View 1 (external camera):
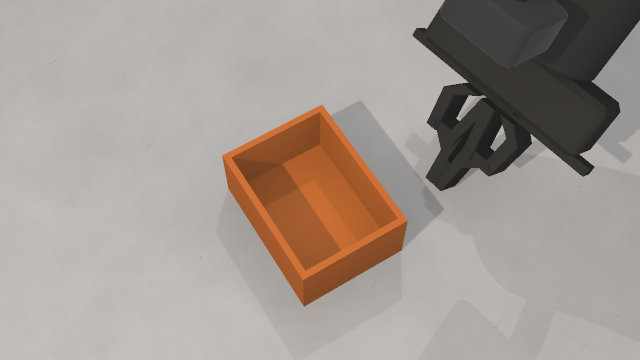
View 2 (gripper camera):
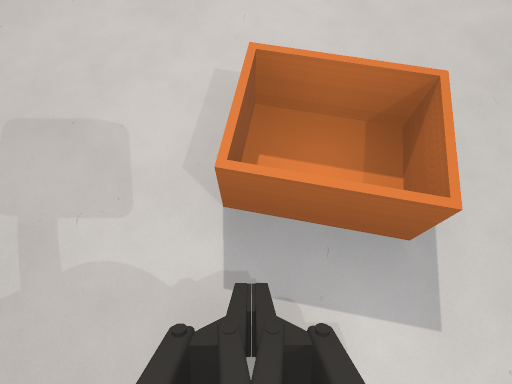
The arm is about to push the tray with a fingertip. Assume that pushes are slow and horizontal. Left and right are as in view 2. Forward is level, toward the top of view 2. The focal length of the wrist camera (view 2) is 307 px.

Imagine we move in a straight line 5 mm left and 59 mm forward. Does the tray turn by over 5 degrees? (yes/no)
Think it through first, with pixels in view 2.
The push goes from (251, 304) to (241, 176).
In view 2, it goes mostly up.
The center of mass is at (328, 147). Projected to the push's height, it's at (325, 153).
The push's line passes left of the center of mass.
Pushing up, left of the center of mass, turns it clockwise.
Answer: yes
